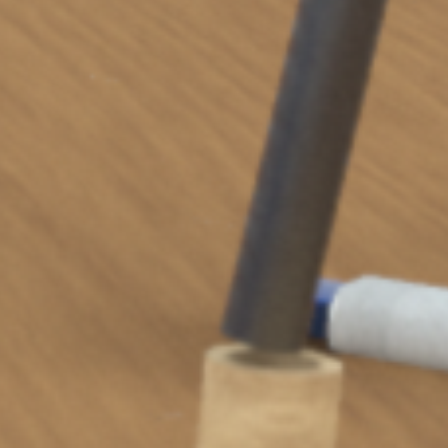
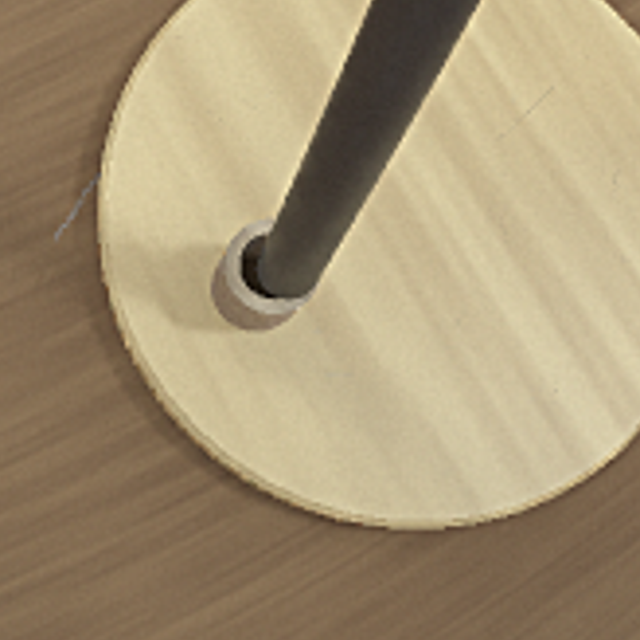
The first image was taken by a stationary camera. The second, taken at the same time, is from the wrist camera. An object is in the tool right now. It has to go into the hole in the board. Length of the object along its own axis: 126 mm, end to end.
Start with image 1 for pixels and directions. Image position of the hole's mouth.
[274, 360]

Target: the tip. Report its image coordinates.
[261, 338]

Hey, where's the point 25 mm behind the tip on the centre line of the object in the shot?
[329, 58]

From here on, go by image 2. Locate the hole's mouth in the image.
[273, 265]

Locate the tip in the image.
[287, 270]

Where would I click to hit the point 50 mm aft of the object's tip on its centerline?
[390, 70]

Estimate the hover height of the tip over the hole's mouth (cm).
0.20 cm

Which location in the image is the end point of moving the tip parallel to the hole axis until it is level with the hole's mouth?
[285, 273]

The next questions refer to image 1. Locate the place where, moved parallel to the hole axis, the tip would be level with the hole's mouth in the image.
[259, 361]

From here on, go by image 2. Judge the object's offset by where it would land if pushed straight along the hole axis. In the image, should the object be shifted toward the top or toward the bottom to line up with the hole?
Toward the top

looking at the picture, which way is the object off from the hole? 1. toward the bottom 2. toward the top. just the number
1

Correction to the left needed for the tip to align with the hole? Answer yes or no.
yes

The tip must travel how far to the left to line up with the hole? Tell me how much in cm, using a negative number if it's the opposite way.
0.14

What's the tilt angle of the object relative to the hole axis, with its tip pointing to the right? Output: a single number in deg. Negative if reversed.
-1

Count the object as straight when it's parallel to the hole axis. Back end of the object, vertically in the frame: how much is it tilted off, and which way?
9°, up

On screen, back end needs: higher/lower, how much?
Lower, 9°

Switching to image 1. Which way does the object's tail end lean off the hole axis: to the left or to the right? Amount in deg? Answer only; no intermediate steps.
right, 8°

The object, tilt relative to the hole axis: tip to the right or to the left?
left
